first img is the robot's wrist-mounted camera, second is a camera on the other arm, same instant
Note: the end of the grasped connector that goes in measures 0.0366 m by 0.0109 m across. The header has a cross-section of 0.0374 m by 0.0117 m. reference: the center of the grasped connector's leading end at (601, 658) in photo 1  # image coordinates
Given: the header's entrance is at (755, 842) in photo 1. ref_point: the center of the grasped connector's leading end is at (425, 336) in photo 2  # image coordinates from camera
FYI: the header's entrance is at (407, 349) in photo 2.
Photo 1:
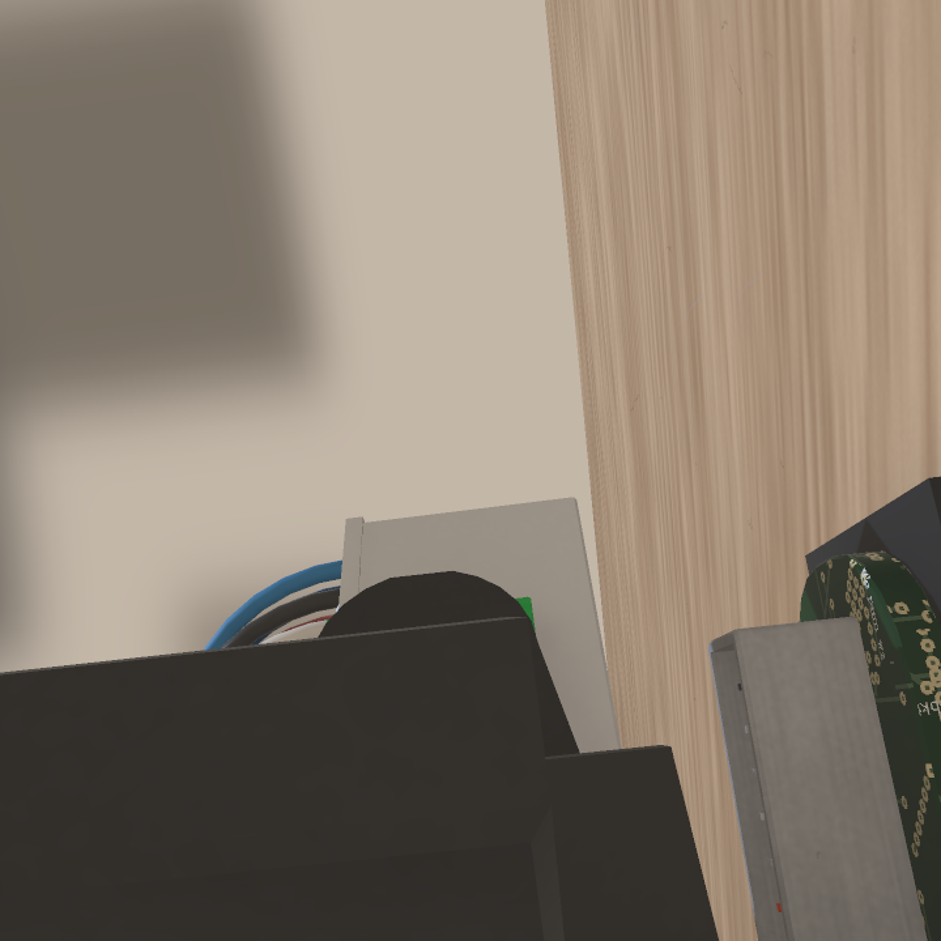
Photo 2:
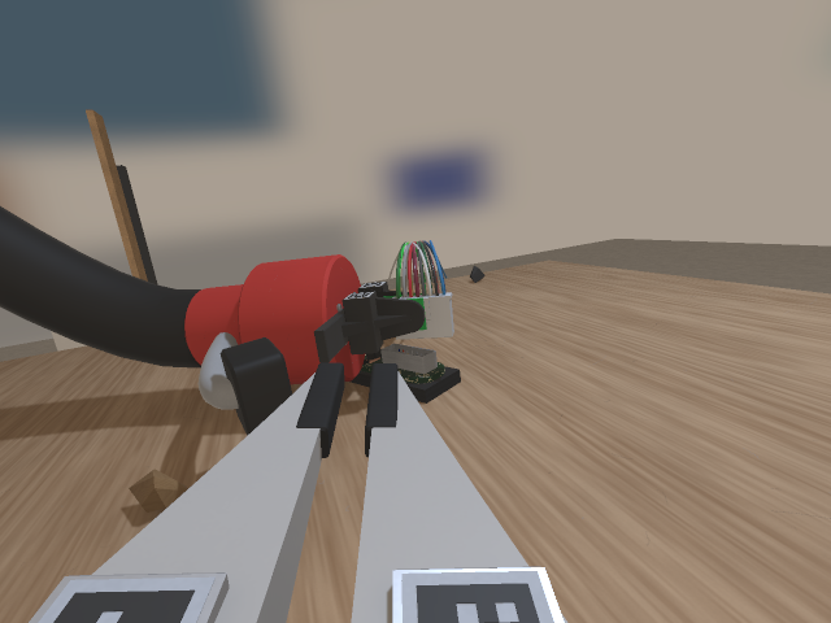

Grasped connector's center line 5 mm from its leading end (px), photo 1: (553, 664)
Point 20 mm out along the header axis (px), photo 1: (549, 863)
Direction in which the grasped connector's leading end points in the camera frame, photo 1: [0.99, -0.12, -0.07]
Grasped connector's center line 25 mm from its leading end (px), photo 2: (421, 298)
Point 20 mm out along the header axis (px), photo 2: (403, 321)
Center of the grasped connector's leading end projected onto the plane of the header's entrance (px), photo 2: (427, 353)
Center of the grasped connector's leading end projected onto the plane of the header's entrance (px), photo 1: (722, 645)

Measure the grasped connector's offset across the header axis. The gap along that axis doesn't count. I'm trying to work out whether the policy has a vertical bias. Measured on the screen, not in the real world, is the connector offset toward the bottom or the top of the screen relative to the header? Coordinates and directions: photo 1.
Top

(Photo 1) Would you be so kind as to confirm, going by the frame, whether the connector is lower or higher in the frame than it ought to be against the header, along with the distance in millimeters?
Higher, 18.8 mm

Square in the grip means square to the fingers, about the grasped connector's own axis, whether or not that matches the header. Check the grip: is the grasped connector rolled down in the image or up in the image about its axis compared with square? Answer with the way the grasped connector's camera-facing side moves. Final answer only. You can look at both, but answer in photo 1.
Down

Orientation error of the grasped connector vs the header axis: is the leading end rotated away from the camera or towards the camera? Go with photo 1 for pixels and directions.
Towards

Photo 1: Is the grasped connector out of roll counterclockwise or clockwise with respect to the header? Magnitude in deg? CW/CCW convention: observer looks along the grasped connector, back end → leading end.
Counterclockwise, 31 deg

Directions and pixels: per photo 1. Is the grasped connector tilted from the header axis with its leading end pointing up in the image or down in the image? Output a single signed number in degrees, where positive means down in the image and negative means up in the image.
0

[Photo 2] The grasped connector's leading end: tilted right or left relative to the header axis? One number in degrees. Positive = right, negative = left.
-1
